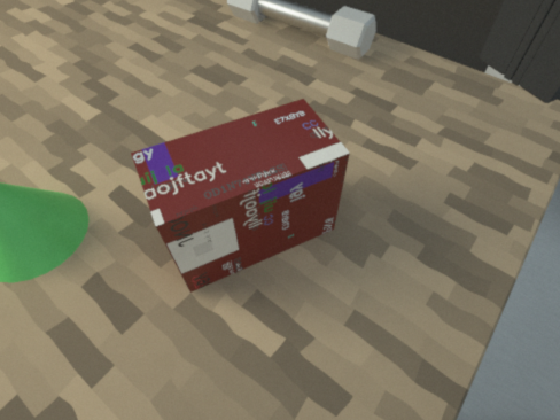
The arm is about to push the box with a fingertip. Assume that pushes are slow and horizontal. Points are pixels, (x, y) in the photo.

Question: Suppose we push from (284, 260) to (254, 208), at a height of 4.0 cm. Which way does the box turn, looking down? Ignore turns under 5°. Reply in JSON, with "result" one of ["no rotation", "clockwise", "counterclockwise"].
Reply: {"result": "no rotation"}
